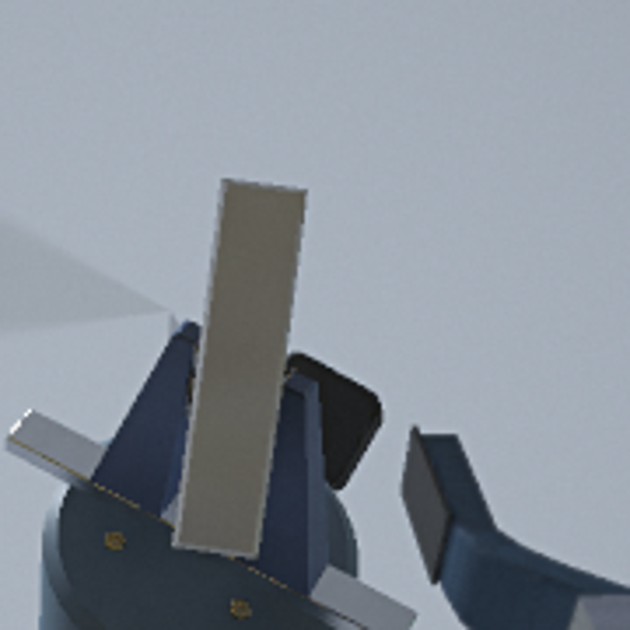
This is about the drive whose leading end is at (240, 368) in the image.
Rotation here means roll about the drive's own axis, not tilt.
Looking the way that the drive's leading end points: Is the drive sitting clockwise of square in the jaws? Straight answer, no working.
yes
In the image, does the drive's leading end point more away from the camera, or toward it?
toward
